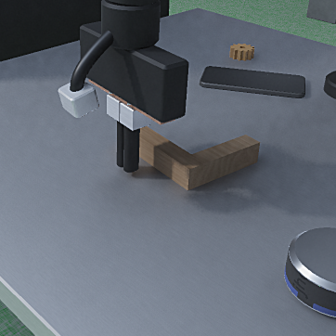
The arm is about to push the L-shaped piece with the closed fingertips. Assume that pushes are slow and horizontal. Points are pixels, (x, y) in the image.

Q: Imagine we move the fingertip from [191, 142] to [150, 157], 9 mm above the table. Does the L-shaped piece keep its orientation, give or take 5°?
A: No.
